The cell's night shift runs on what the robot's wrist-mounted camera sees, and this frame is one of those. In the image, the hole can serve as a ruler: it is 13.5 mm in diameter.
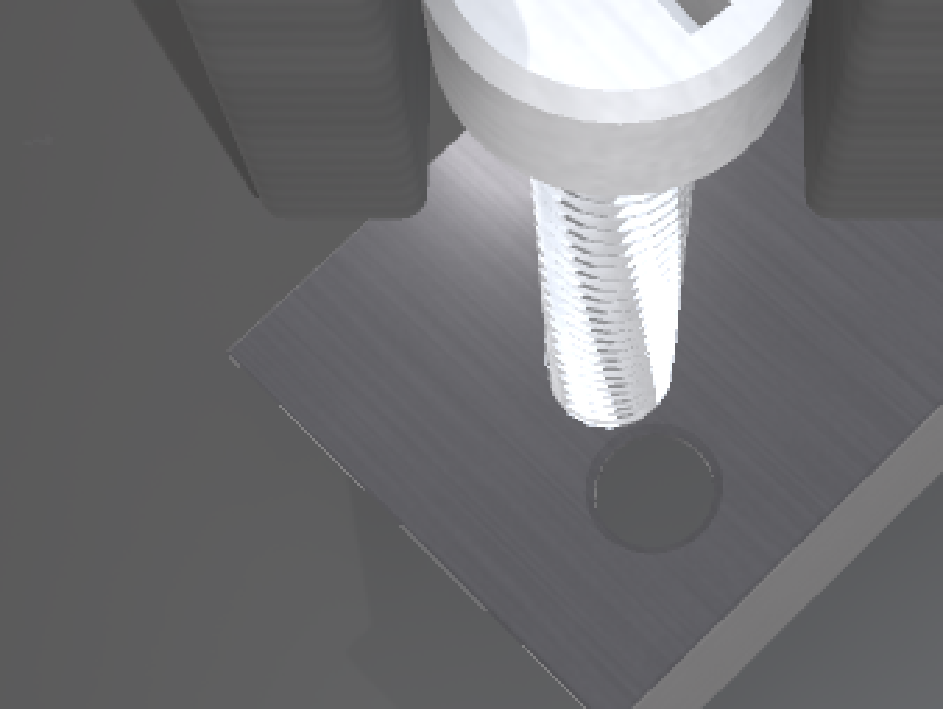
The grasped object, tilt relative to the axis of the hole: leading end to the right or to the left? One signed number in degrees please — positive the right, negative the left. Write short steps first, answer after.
Leading end at (609, 370)
50 mm back along its center line: (615, 64)
If it were straight, that would be at (524, 36)
The difference has a component of 81.9 px to the right
At about 15.75 px/mm, that's 81.9 / 15.75 = 5.2 mm
Its back end leans asin(5.2 / 50) = 6° that way, so its leading end points to the left
Answer: -6
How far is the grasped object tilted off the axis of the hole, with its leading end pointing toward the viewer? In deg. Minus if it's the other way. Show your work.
If it were straight, the grasped object would be seen about 26° from end-on
It's seen about 22° from end-on
Its back end leans 26 - 22 = 4° toward the viewer, so its leading end points away from the viewer
Answer: -4
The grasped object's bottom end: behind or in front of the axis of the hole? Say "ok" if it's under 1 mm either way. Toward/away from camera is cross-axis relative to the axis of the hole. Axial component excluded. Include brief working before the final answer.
Leading end at (609, 370), hole at (653, 487)
Gap along the axis ≈ 29.0 mm
Pushed straight in, it lands at (637, 480)
Its miss has a component of 10.7 px away from the viewer
Scale that way ≈ 8.37 px/mm
Offset = 10.7 / 8.37 = 1.3 mm
Answer: Behind
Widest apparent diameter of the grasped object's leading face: 122 px
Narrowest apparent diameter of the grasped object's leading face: 114 px
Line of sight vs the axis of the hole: 21°
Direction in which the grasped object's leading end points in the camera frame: [0.00, 0.19, 0.98]
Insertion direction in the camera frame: [0.12, 0.23, 0.97]
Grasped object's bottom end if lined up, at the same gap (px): (628, 378)
